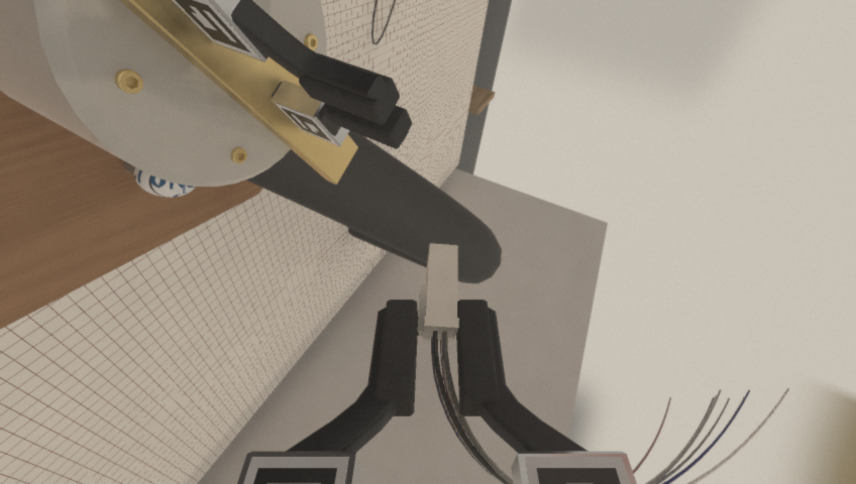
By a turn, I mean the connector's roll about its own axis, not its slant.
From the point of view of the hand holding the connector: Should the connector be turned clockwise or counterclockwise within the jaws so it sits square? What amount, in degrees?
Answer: 5 degrees counterclockwise
